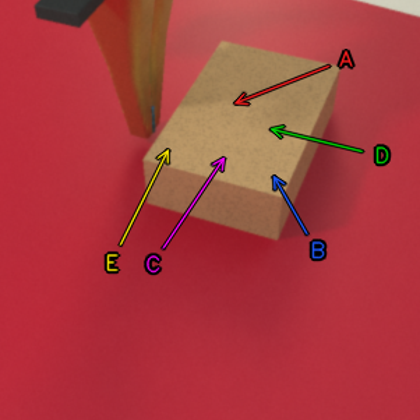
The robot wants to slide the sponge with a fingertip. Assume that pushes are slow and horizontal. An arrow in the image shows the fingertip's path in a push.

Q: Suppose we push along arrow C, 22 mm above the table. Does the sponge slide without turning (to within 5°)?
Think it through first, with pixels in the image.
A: The push goes from [163, 248] to [223, 158].
In the image, it goes mostly up.
The center of mass is at [247, 132]. Projected to the push's height, it's at [247, 121].
The push's line passes through the center of mass.
Pushing up, through the center of mass, slides it with almost no turn.
Answer: Yes
